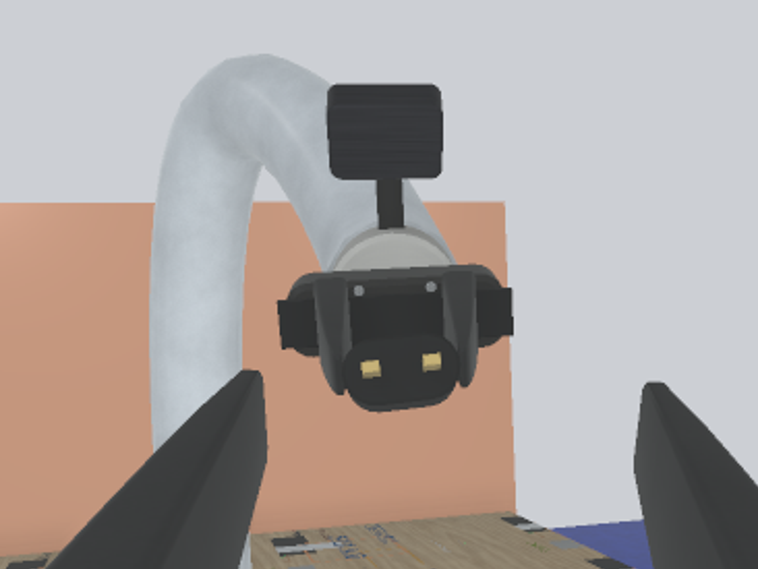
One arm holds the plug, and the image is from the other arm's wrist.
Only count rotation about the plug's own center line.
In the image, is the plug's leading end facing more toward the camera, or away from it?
Toward
